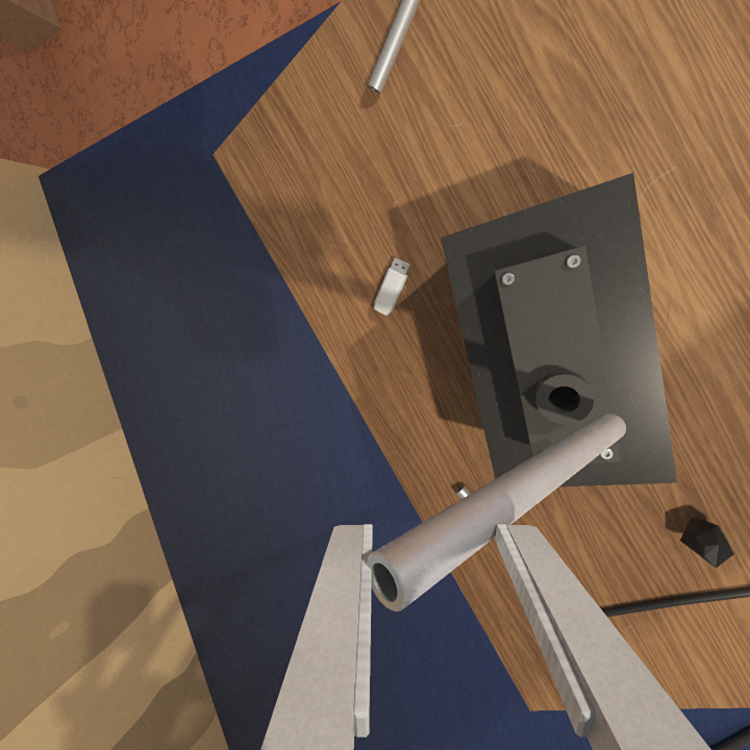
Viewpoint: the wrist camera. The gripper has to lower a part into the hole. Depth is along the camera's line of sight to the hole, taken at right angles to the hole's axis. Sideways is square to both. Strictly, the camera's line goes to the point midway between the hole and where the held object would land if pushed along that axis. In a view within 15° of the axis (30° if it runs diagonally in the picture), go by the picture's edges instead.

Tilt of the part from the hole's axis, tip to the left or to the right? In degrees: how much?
23 degrees right

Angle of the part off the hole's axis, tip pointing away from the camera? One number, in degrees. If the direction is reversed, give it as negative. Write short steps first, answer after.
Tip at (610, 426)
50 mm back along its center line: (560, 460)
If it were straight, that would be at (642, 488)
The difference has a component of 33.9 px nearer to the camera
At about 2.97 px/mm, that's 33.9 / 2.97 = 11.4 mm
Its tail end leans asin(11.4 / 50) = 13° that way, so its tip points further from the camera
Answer: 13

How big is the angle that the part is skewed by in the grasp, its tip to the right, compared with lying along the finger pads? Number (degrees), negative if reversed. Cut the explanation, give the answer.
49

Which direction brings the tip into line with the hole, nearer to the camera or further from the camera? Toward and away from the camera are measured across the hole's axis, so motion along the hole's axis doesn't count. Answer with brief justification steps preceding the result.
Tip at (610, 426), hole at (564, 399)
Gap along the axis ≈ 10.2 mm
Pushed straight in, it lands at (606, 418)
Its miss has a component of 28.4 px further from the camera
Scale that way ≈ 2.12 px/mm
Offset = 28.4 / 2.12 = 13.4 mm
Answer: Nearer
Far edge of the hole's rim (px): (569, 412)
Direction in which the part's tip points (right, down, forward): [0.75, -0.14, 0.65]
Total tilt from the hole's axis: 27 degrees
